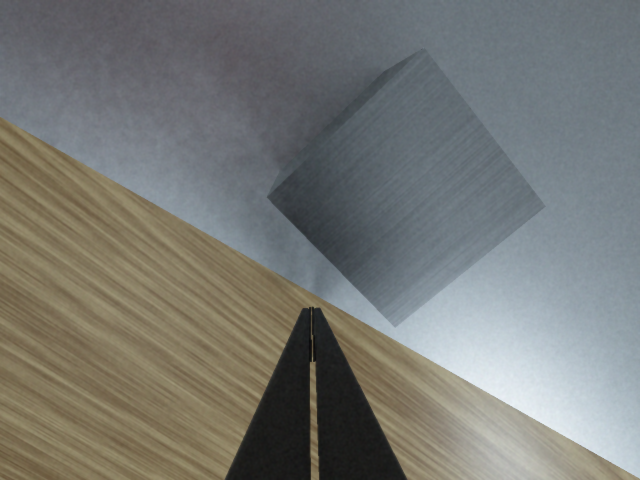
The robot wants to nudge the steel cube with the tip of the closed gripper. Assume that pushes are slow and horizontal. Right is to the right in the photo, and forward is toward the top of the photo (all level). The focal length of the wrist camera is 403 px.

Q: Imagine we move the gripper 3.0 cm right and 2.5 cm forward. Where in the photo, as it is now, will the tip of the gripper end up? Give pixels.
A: (401, 249)

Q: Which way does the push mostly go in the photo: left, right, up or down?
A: right

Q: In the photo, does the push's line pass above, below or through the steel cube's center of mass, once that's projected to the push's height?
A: Below it

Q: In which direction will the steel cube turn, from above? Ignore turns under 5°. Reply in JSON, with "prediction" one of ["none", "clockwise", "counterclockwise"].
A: {"prediction": "counterclockwise"}
